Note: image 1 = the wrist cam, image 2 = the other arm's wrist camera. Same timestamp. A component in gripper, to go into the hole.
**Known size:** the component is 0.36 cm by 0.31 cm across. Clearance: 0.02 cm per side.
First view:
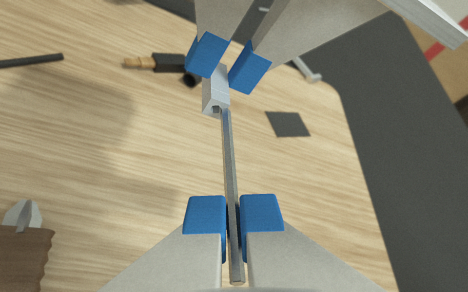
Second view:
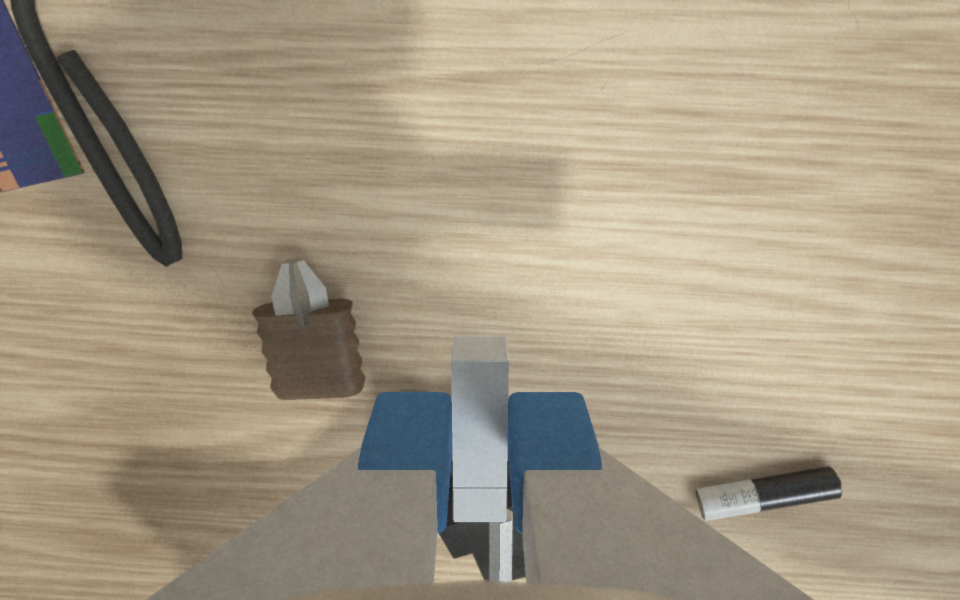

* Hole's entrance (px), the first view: [215, 109]
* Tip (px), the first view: [225, 111]
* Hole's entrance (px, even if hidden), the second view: [479, 503]
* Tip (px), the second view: [501, 514]
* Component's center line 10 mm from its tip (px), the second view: [500, 571]
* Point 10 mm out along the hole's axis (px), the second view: [479, 560]
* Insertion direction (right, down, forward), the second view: [0.00, -0.94, -0.34]
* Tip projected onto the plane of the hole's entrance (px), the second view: [501, 509]
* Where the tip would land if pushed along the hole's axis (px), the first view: [225, 109]
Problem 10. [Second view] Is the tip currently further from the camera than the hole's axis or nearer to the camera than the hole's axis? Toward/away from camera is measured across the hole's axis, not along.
Nearer
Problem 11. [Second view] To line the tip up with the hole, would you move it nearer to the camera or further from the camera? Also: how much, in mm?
1.2 mm further
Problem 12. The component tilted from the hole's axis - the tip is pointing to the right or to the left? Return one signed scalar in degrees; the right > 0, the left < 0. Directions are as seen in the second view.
0
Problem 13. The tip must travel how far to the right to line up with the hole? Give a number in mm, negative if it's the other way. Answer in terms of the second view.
-3.0
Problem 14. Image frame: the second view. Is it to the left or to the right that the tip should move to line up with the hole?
Left
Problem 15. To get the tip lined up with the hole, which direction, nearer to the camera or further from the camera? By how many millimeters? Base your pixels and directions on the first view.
0.4 mm nearer
